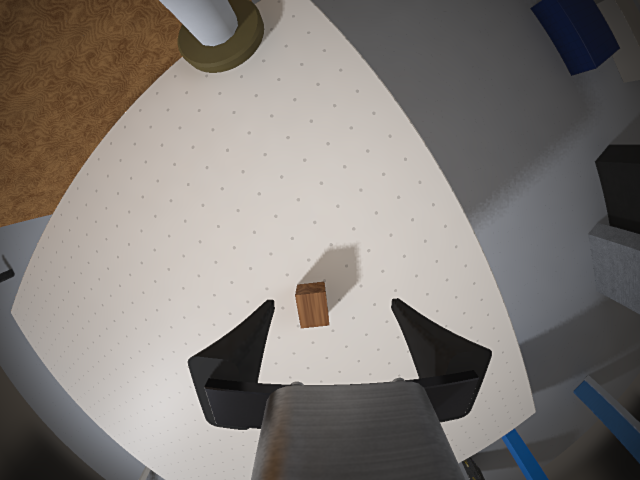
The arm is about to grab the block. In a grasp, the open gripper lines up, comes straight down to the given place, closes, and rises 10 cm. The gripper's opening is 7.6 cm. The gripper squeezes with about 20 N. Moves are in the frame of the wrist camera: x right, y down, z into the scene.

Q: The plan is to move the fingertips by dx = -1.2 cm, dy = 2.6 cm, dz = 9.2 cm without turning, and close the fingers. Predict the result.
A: It's held firmly, and lifts cleanly.

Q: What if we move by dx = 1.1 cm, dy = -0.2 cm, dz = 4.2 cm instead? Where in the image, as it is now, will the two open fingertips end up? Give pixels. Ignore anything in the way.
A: [296, 290] and [391, 289]

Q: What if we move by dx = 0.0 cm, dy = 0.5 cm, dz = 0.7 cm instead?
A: [277, 310] and [389, 308]

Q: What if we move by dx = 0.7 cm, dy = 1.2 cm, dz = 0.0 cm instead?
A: [285, 322] and [400, 320]

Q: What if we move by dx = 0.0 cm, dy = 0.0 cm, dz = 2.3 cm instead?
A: [279, 297] and [383, 296]
